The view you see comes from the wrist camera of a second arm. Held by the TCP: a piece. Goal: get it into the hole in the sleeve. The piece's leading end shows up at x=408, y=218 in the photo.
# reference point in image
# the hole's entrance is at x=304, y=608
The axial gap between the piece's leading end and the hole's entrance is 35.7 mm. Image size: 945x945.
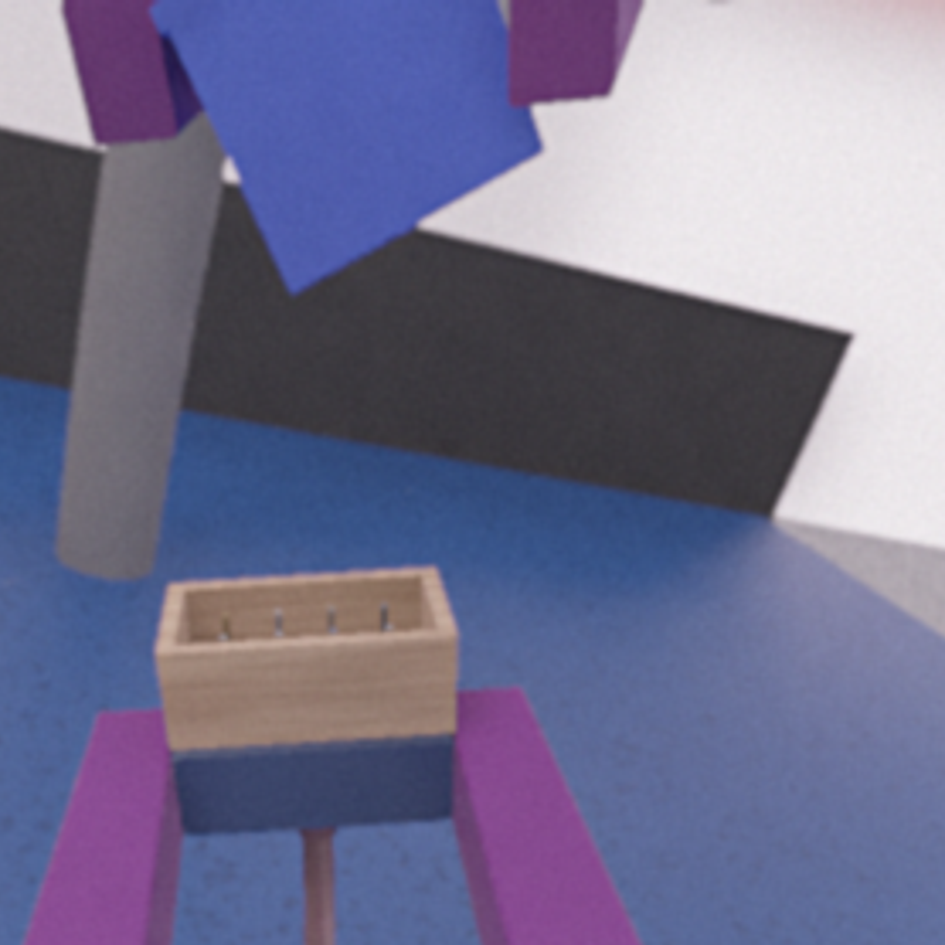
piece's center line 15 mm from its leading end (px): x=345, y=59
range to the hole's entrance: 12.1 cm
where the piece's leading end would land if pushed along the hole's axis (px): x=409, y=552
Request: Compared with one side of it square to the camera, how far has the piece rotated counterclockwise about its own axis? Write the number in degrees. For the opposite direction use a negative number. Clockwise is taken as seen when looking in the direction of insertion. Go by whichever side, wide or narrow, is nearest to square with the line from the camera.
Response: 3
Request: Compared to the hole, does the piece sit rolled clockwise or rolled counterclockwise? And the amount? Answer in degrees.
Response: 0°
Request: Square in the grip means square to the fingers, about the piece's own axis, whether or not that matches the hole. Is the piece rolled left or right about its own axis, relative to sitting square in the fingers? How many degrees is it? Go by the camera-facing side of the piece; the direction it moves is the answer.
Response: right, 18°
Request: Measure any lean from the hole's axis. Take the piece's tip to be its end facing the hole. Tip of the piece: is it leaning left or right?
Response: Right.
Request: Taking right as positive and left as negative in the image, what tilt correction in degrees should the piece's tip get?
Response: -24°
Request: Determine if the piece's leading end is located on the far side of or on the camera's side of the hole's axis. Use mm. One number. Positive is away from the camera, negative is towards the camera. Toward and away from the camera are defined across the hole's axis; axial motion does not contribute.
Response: 15.5
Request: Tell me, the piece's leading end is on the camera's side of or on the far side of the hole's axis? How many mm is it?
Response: far side, 15.5 mm
